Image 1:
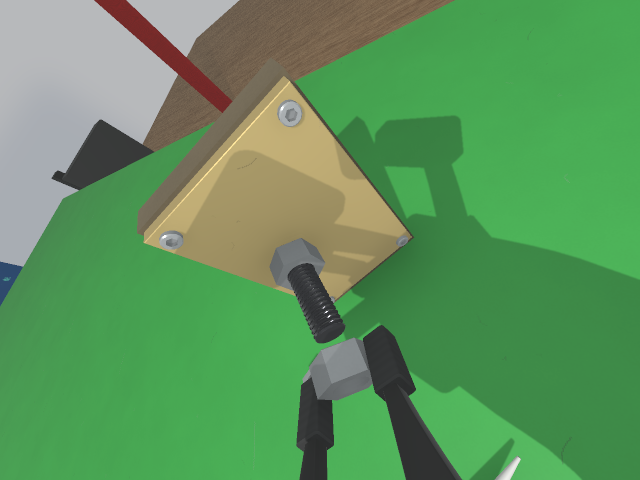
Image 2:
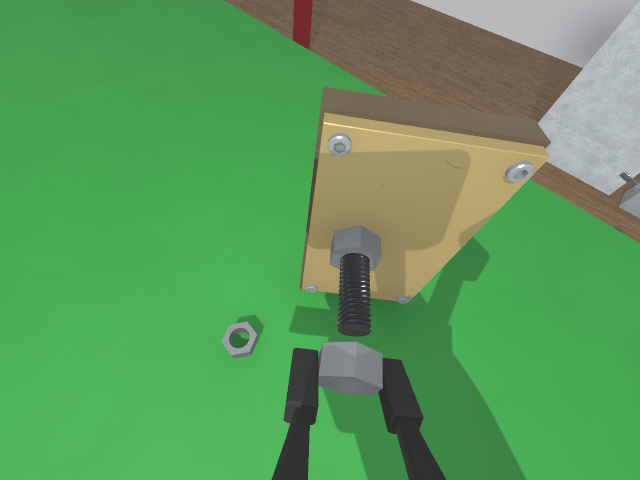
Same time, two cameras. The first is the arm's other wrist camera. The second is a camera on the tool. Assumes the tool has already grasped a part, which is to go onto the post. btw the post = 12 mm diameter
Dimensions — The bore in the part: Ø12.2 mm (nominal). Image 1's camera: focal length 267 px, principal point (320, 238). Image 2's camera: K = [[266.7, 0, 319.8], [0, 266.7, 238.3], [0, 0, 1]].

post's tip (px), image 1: (331, 334)
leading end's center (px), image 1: (340, 354)
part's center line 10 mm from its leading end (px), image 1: (351, 385)
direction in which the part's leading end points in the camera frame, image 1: [-0.30, -0.67, 0.68]
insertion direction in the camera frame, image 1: [-0.41, -0.66, 0.64]
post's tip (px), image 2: (354, 331)
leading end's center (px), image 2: (349, 352)
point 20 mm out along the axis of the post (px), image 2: (353, 399)
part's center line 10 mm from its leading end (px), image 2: (347, 385)
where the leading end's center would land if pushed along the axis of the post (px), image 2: (349, 333)
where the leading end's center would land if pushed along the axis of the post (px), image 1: (331, 337)

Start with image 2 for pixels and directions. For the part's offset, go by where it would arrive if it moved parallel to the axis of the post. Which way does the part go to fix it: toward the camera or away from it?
Toward the camera, 2 mm.

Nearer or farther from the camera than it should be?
farther

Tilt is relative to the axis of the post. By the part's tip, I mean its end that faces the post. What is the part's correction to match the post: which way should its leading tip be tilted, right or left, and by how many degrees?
Left, 3 degrees

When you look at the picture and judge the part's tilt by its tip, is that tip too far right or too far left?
The tip is too far right.

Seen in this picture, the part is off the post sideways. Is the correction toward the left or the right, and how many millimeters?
Toward the right, 2 mm

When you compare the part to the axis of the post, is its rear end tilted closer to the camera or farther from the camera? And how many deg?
closer, 6°

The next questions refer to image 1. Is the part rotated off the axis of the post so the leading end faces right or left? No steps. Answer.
right

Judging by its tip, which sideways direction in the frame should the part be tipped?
Left
